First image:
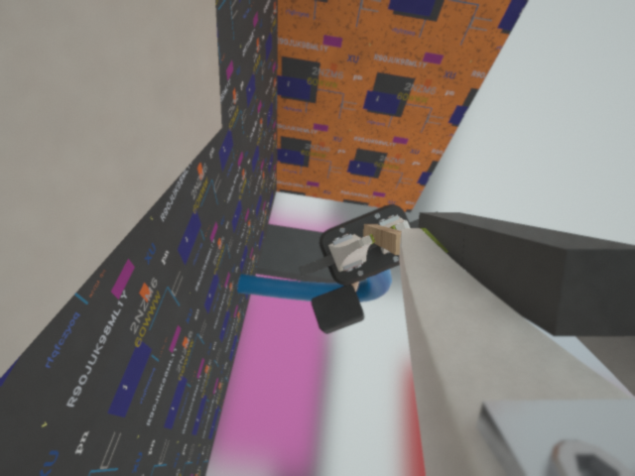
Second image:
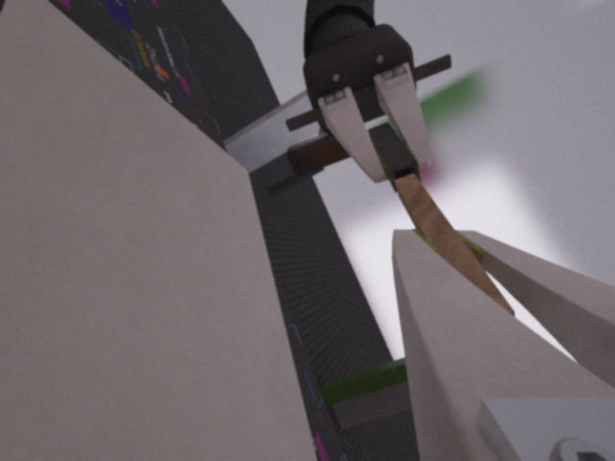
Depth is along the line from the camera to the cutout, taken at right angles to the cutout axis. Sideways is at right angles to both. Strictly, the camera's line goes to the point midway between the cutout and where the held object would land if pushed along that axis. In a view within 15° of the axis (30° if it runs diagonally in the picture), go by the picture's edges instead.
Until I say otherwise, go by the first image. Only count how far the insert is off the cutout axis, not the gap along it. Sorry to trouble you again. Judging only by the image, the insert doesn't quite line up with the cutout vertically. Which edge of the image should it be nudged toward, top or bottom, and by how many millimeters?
Top, 10.5 mm
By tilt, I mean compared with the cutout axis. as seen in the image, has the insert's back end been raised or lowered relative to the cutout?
it's been lowered.
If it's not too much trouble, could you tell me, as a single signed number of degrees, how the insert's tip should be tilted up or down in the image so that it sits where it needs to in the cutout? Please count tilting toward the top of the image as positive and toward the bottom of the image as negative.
-4°
